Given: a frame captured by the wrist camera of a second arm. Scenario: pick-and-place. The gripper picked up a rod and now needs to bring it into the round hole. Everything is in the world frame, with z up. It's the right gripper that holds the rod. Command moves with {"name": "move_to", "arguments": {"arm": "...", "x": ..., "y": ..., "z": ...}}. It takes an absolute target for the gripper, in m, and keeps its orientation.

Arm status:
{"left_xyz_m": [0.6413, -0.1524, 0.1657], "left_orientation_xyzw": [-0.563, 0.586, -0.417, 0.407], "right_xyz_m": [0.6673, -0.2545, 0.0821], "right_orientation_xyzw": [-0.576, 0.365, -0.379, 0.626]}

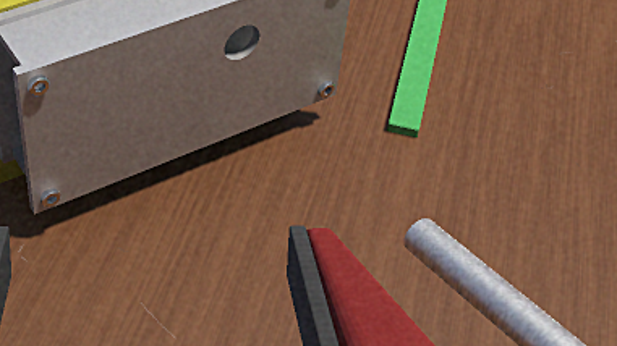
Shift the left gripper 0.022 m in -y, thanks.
{"name": "move_to", "arguments": {"arm": "left", "x": 0.6413, "y": -0.1744, "z": 0.1657}}
